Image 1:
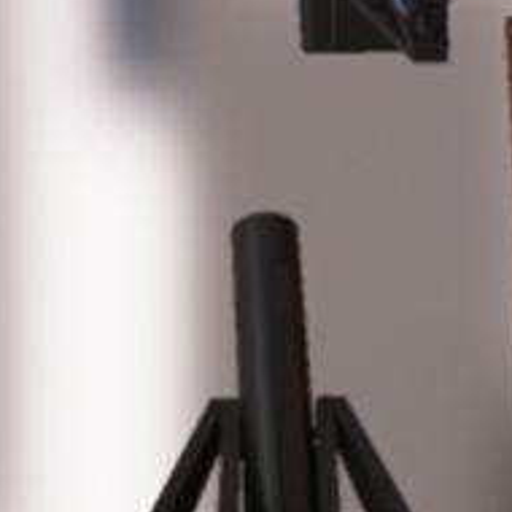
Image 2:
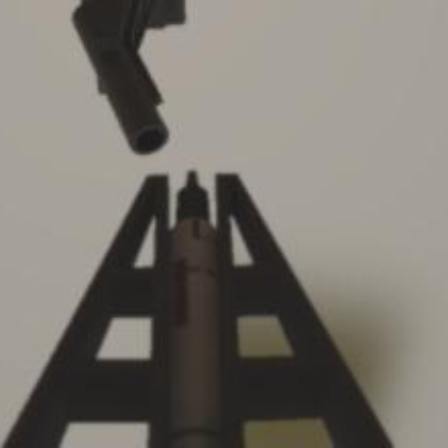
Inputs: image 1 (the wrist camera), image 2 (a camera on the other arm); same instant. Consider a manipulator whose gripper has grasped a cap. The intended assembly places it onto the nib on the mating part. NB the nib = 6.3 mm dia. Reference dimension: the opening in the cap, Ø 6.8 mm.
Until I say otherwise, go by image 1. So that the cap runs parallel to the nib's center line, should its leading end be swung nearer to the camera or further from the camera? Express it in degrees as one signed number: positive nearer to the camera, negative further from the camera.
-20
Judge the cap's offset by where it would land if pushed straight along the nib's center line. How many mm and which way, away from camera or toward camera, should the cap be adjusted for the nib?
6.2 mm toward the camera.
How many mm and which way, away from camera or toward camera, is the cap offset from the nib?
6.2 mm away from the camera.
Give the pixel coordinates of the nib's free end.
(427, 35)
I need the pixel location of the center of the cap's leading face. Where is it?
(264, 230)
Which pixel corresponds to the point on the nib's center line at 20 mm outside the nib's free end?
(442, 94)
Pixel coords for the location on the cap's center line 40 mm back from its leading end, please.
(280, 487)
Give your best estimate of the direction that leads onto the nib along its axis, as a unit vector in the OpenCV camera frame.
[0.04, -0.50, 0.86]
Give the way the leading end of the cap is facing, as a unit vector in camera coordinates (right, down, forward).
[-0.02, -0.76, 0.65]
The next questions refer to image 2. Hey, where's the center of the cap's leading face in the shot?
(149, 140)
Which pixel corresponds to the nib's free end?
(192, 173)
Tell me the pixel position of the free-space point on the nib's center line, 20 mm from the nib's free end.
(190, 103)
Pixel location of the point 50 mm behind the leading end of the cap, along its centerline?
(90, 19)
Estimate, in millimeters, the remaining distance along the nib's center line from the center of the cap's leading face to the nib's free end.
41.3 mm
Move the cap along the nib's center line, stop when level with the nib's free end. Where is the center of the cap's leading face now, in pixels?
(145, 275)
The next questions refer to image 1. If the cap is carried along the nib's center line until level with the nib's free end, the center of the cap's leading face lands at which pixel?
(263, 89)
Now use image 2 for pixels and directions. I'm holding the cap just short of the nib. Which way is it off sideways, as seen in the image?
Left.
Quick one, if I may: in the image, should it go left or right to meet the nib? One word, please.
right
